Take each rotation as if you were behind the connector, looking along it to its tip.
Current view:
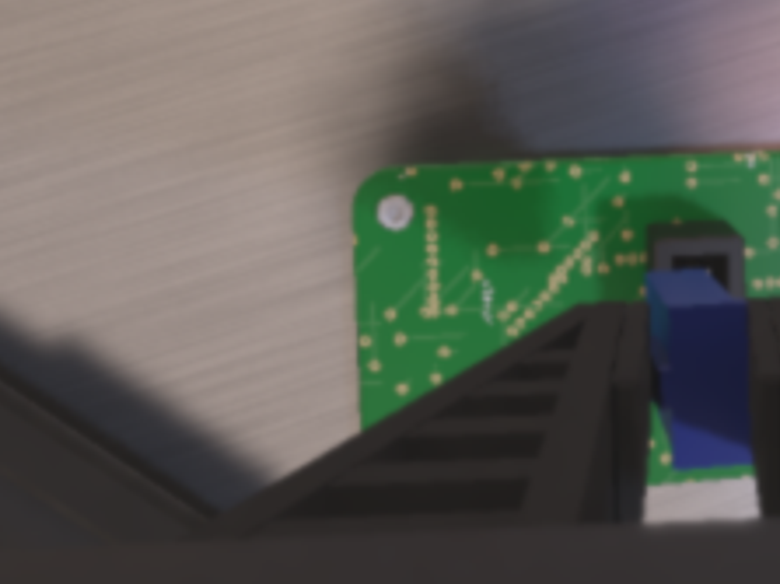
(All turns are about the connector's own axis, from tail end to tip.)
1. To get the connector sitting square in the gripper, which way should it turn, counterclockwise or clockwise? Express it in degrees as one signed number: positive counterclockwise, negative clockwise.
-1
